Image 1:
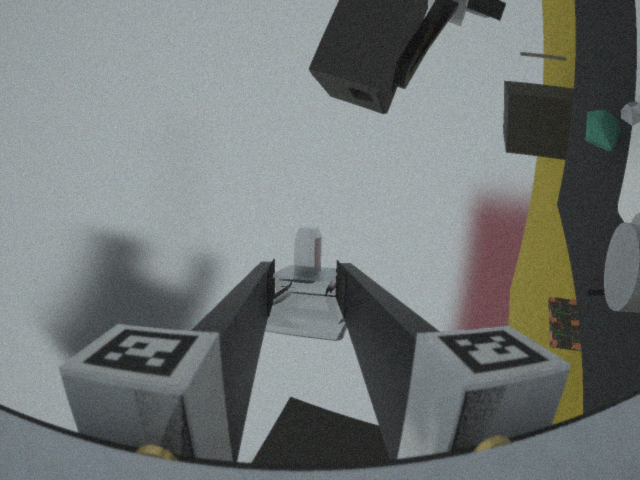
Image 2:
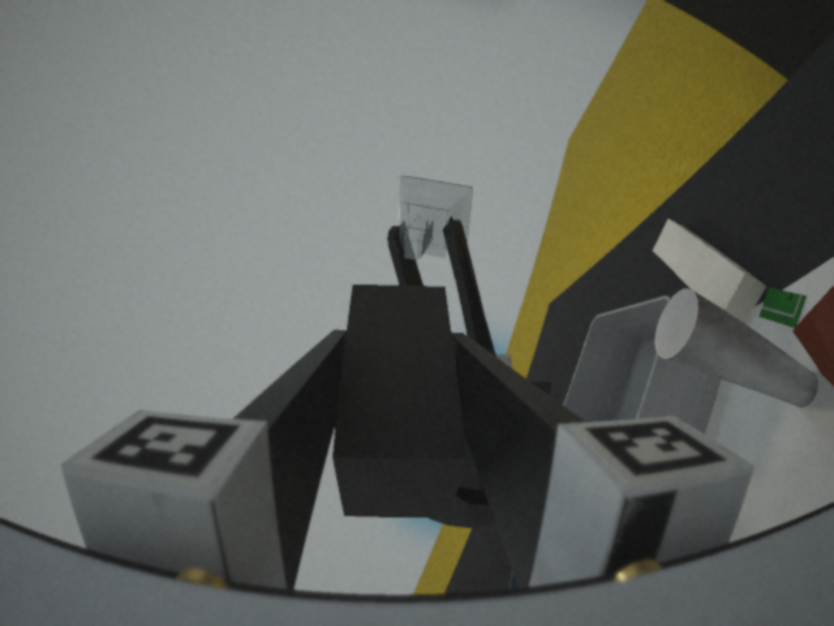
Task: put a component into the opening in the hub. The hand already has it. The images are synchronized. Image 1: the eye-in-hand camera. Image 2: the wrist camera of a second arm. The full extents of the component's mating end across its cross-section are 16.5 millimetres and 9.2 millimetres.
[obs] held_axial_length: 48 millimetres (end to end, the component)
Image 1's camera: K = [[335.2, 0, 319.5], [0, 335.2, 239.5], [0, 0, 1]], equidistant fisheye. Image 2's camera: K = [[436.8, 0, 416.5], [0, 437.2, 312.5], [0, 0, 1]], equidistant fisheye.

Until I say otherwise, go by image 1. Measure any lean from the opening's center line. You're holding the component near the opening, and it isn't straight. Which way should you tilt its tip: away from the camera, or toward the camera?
toward
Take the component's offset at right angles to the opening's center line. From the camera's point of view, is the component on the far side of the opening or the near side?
The near side
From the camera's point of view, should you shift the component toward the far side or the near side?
The far side
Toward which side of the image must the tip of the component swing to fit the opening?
Right
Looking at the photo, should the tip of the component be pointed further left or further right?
It should be pointed further right.
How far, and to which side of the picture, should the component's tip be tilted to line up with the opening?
20° to the right
